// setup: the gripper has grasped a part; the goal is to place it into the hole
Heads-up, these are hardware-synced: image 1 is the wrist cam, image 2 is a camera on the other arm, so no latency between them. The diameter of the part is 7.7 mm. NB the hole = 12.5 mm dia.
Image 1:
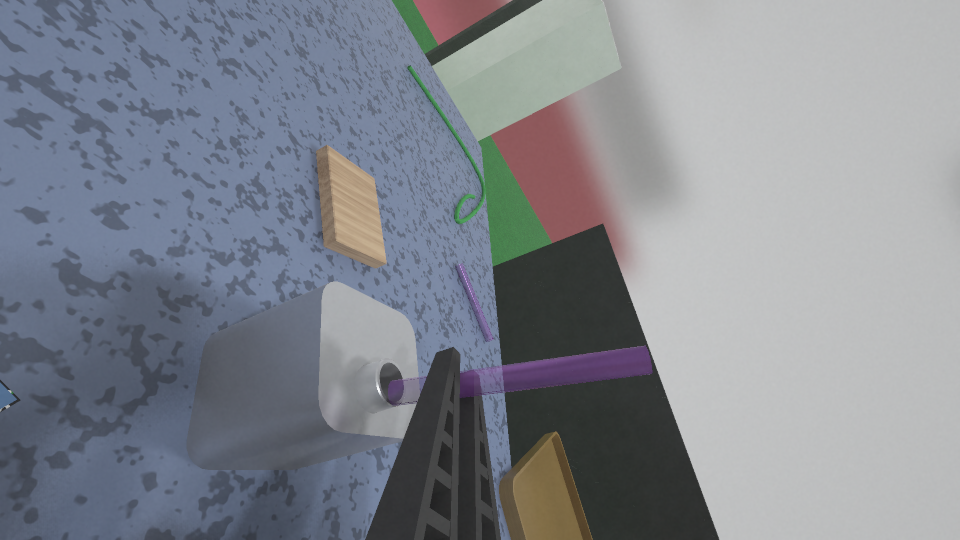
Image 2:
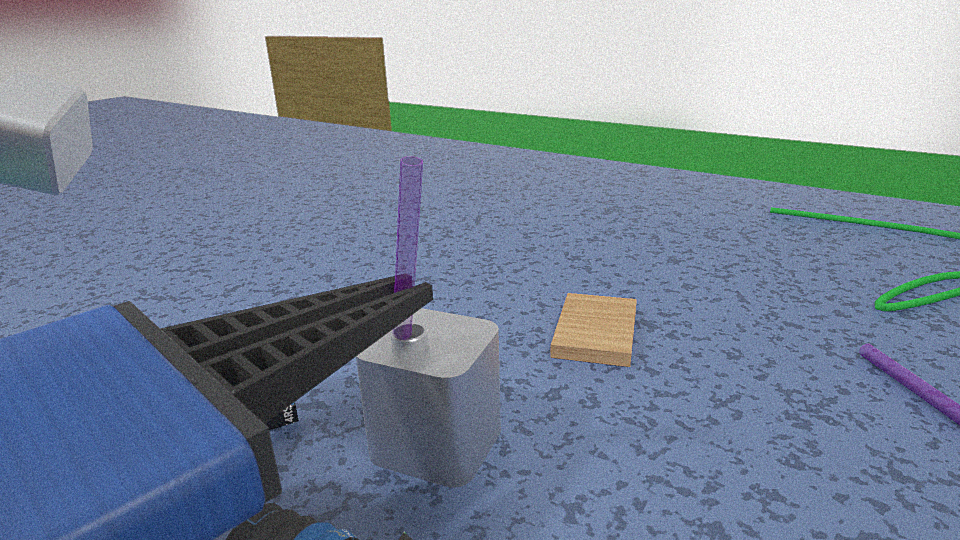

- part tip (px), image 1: (393, 393)
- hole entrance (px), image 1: (392, 381)
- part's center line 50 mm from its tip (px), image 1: (553, 372)
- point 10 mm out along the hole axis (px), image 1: (418, 373)
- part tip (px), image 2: (402, 333)
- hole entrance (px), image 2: (409, 331)
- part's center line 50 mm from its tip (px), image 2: (408, 227)
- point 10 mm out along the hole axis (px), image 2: (407, 309)
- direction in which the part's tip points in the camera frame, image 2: [-0.11, 0.82, 0.55]
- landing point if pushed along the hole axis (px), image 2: (402, 335)
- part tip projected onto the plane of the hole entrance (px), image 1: (390, 394)
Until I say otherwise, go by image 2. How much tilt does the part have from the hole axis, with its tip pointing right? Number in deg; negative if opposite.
-7
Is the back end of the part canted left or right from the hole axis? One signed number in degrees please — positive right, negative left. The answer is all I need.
7
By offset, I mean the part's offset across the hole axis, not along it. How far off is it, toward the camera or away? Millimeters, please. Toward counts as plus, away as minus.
+2.9 mm
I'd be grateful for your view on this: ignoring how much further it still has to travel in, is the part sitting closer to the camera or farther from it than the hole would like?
closer
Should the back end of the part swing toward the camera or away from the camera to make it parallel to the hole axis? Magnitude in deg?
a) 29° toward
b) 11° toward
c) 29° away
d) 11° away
d
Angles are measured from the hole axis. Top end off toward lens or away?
toward
